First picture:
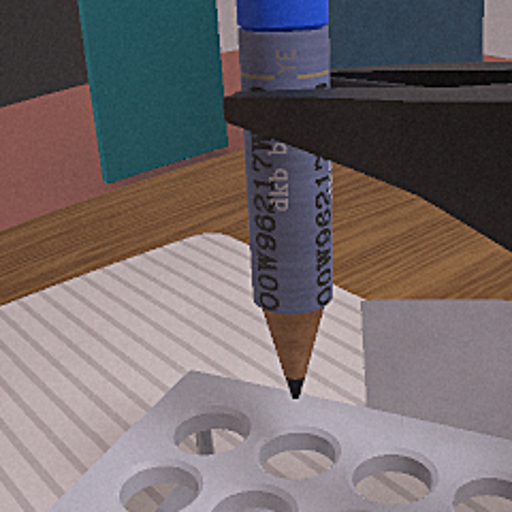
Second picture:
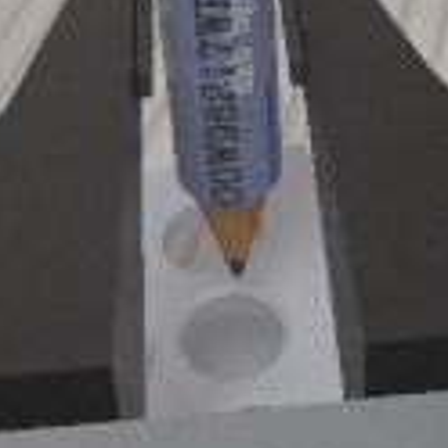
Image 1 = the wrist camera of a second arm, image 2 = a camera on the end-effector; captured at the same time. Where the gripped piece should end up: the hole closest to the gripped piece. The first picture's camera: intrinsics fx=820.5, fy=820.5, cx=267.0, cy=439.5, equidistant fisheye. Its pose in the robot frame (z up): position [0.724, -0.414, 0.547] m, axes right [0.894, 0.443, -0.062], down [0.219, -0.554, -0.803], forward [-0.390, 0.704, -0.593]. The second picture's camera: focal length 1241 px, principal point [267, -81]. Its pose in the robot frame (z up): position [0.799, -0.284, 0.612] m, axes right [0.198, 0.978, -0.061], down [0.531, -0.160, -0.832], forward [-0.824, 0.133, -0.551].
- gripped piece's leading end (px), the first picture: [295, 397]
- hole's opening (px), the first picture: [296, 451]
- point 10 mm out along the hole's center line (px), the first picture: [295, 417]
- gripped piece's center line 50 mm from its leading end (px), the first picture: [289, 192]
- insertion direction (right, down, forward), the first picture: [0.06, 0.80, 0.59]
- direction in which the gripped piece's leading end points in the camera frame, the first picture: [0.04, 0.81, 0.58]
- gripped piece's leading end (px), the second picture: [237, 273]
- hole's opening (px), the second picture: [231, 330]
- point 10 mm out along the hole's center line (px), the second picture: [227, 294]
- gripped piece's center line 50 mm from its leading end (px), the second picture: [220, 56]
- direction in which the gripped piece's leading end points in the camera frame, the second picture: [0.04, 0.83, 0.56]
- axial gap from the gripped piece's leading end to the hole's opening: 14.0 mm
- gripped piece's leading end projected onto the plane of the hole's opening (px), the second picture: [243, 324]
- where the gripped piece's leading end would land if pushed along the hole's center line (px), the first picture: [298, 444]

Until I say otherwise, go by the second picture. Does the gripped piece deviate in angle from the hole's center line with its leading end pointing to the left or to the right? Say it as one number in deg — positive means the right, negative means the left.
-1

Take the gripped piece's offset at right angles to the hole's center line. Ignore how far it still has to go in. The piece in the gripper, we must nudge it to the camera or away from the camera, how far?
To the camera, 0.9 mm.

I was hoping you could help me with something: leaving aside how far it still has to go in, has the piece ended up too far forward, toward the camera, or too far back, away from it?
back

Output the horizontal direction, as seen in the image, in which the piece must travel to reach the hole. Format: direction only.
left
